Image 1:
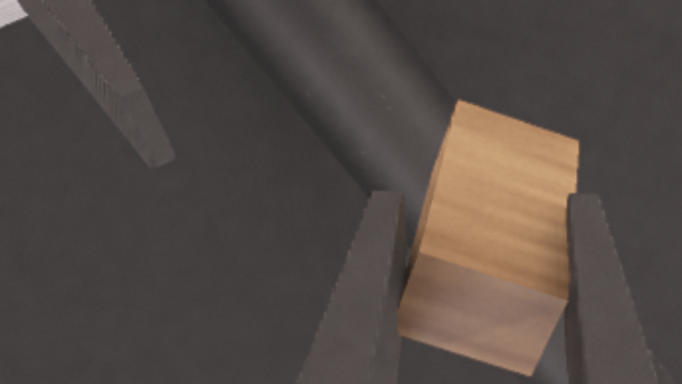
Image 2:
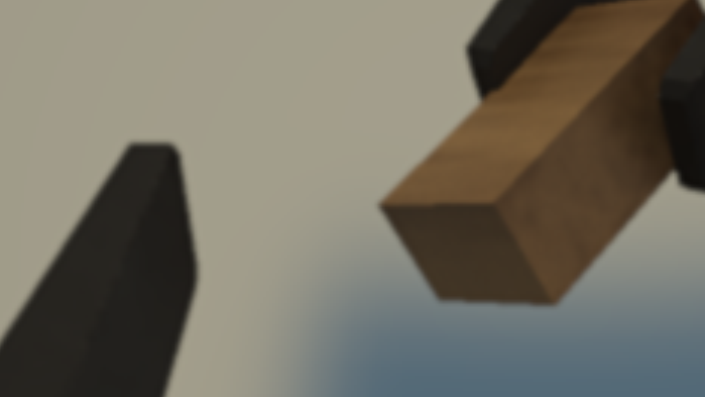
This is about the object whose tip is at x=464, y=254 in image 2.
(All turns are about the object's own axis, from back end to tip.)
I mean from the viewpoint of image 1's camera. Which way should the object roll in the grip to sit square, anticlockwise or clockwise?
anticlockwise

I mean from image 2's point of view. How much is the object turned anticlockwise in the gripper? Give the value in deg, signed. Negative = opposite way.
18

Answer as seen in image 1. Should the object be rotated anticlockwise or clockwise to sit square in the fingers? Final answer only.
anticlockwise

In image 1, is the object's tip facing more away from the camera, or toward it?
away

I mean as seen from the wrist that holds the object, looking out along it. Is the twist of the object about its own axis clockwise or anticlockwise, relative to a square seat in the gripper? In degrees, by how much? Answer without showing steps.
18° clockwise
